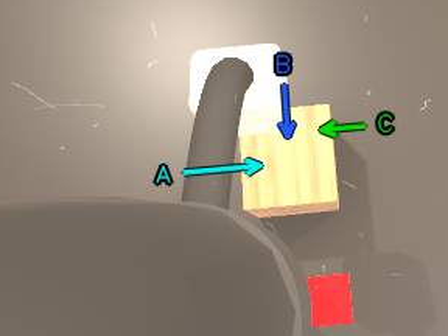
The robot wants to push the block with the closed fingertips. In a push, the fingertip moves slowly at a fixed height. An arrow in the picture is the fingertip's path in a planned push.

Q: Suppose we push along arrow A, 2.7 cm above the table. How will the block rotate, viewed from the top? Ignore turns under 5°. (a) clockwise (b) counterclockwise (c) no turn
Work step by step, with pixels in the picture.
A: The push goes from (185, 172) to (260, 165).
In the picture, it goes mostly right.
The center of mass is at (291, 163).
The push's line passes through the center of mass.
Pushing right, through the center of mass, slides it with almost no turn.
Answer: c
